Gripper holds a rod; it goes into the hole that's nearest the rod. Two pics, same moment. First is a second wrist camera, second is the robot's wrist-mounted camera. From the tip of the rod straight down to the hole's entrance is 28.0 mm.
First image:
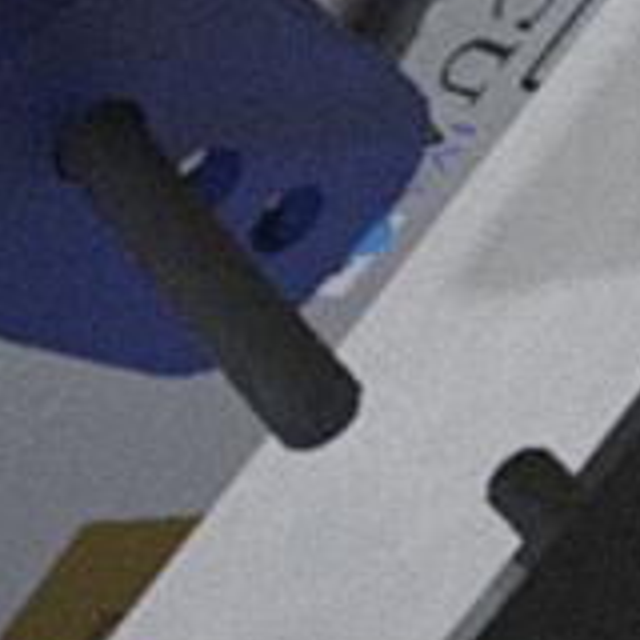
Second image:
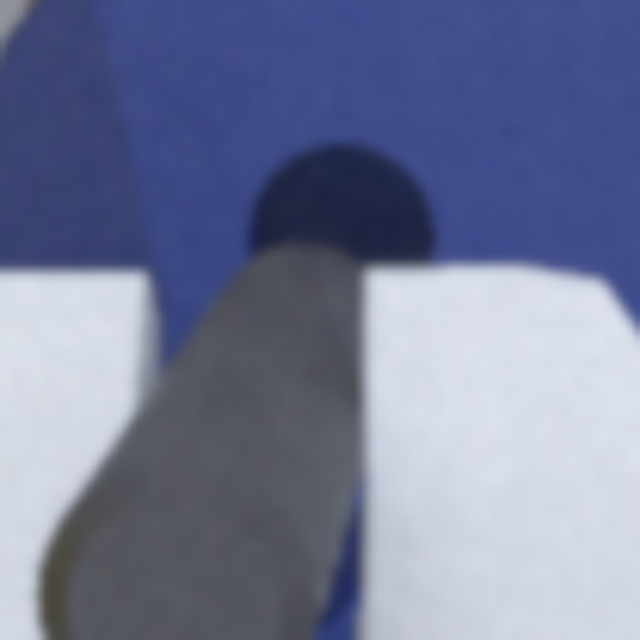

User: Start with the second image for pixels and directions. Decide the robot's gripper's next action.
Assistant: It's lined up and straight, so push it straight in.
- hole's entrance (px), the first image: (287, 220)
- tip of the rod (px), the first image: (510, 467)
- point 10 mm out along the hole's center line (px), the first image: (362, 303)
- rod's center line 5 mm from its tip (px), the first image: (556, 514)
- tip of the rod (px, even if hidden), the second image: (304, 336)
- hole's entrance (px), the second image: (341, 238)
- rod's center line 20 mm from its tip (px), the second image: (261, 424)
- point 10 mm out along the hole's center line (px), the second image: (327, 265)
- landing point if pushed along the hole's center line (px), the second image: (346, 247)
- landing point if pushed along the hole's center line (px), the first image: (283, 222)
